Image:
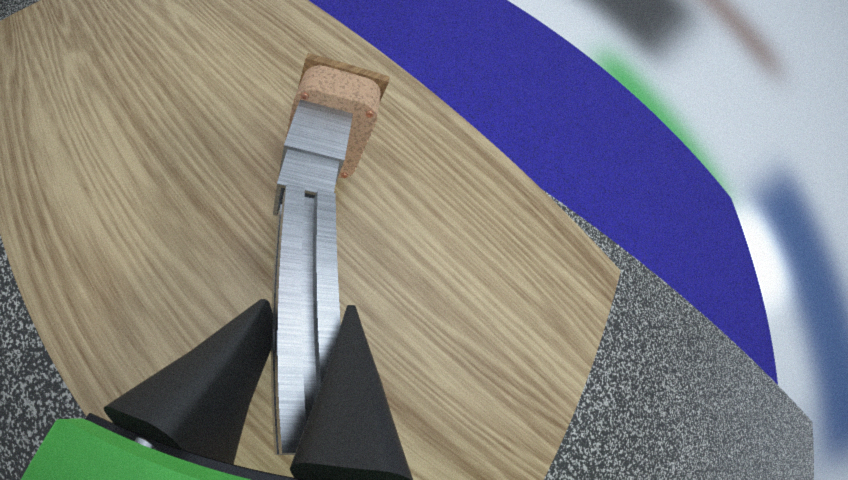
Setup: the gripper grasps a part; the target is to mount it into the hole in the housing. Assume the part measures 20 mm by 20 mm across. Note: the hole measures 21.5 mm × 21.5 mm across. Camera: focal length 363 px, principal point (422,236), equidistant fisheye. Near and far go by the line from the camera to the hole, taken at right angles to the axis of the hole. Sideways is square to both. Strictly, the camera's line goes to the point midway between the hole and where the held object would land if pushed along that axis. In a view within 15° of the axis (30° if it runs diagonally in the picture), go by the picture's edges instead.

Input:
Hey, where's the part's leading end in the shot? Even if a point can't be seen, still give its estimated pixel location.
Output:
(305,204)

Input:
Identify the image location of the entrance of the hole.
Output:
(301,206)

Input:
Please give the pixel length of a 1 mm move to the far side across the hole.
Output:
1.2

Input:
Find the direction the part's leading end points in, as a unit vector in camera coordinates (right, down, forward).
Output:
[-0.16, -0.82, 0.55]

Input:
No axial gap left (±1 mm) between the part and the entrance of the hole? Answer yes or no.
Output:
No

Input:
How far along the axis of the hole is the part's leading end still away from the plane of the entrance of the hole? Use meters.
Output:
0.0101 m

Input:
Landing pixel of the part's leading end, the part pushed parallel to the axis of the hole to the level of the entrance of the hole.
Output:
(309,185)

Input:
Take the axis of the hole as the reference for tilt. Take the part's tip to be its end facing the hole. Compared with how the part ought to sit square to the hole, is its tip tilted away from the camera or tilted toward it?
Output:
Away from the camera

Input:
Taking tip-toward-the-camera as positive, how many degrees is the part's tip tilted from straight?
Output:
-5.4 degrees

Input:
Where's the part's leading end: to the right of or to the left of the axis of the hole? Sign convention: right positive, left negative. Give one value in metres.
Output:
0.0017

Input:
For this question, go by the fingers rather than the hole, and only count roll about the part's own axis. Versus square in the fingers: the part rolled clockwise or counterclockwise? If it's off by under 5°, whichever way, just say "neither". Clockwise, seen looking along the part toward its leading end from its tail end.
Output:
Clockwise

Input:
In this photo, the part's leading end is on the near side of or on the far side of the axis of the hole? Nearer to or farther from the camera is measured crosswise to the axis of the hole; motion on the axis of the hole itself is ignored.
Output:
Near side

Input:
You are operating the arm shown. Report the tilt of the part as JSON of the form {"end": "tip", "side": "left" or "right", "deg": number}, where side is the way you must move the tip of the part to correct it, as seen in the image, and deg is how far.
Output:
{"end": "tip", "side": "right", "deg": 7.0}

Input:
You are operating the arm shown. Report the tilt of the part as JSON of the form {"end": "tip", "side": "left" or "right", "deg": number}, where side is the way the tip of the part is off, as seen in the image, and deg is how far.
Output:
{"end": "tip", "side": "left", "deg": 7.0}

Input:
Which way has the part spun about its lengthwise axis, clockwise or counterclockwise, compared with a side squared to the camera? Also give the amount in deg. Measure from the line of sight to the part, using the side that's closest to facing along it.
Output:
Clockwise, 11.3°
